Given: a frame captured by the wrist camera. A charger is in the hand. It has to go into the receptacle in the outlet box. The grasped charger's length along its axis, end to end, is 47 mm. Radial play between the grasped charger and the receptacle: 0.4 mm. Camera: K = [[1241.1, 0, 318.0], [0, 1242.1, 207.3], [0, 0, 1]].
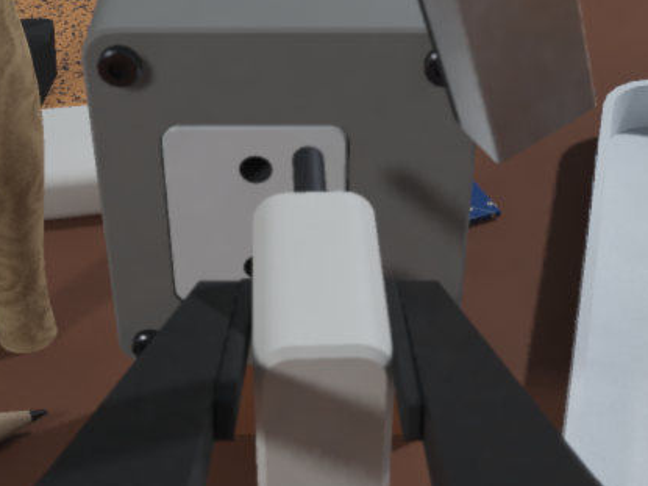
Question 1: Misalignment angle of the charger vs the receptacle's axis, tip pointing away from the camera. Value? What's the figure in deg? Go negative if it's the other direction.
0
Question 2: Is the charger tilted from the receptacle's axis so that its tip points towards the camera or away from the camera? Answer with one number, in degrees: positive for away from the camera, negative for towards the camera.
0
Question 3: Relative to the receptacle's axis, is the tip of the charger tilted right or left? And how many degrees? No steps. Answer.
left, 3°
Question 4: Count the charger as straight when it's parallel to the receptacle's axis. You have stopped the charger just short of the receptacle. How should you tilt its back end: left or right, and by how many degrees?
Left, 3°
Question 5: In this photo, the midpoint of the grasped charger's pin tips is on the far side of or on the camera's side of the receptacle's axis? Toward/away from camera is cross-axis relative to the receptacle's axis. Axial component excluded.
camera's side
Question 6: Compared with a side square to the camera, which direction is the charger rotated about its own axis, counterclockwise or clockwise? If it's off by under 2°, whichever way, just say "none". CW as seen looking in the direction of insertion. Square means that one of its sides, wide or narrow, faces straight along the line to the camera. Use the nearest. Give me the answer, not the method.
clockwise
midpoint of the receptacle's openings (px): (257,220)
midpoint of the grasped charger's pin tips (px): (308,212)
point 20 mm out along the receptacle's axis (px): (252,306)
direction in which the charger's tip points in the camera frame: [-0.04, -0.60, 0.80]
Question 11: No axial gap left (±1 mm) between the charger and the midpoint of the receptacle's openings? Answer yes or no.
no
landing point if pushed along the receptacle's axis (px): (308,166)
